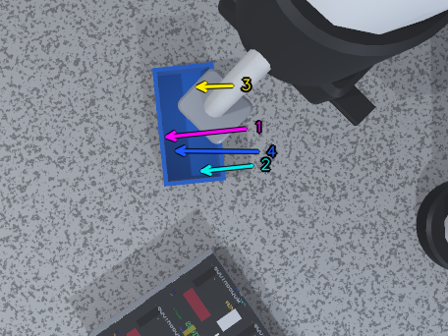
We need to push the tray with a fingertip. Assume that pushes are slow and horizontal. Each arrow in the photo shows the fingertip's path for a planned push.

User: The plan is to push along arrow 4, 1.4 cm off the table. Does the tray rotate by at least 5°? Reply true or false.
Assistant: true
